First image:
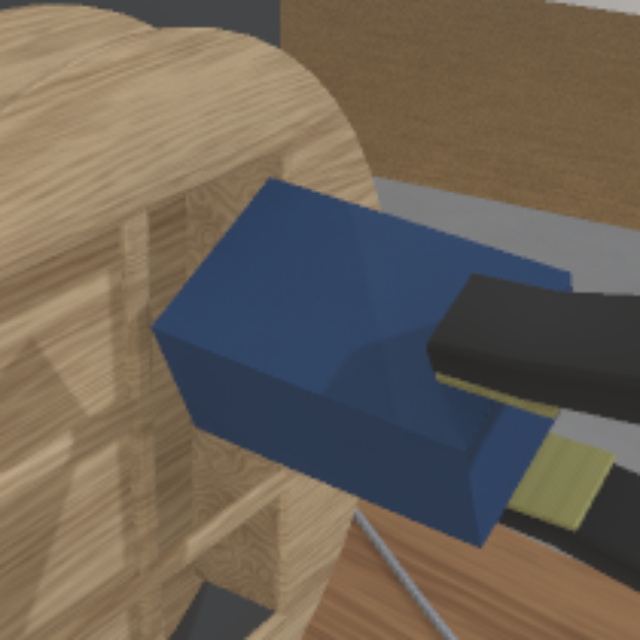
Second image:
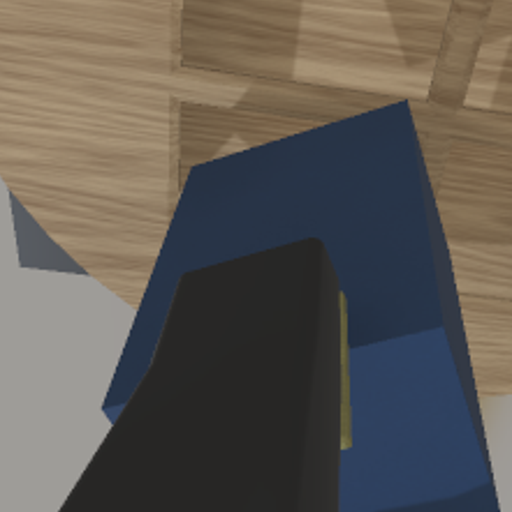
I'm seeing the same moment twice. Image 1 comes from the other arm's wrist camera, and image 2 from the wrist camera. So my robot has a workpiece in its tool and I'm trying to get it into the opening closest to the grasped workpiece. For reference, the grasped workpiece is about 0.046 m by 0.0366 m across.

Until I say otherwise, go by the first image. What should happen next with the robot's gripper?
Swing the workpiece's back end 3 degrees up in the image and 3 degrees toward the camera, pivoting on its tip. Turn it 27 degrees clockwise, as seen from its back end. Move the workpiece 7.7 mm up in the image and 4.3 mm away from the camera. Then slide it straight in.
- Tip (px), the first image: (231, 303)
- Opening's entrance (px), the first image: (224, 265)
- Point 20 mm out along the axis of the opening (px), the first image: (296, 287)
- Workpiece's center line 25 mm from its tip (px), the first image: (326, 338)
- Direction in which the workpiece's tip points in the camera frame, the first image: [-0.83, -0.28, 0.49]
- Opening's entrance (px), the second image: (289, 204)
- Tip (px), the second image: (324, 210)
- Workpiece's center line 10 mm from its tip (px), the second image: (323, 234)
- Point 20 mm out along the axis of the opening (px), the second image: (284, 256)
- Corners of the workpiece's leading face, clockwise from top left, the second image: (191, 166), (407, 99), (449, 251), (256, 302)
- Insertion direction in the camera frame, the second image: [0.02, -0.67, 0.74]
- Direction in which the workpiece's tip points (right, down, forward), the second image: [0.03, -0.62, 0.79]
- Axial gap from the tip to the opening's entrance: 7.8 mm
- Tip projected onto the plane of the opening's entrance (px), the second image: (325, 191)
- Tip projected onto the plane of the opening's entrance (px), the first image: (204, 294)
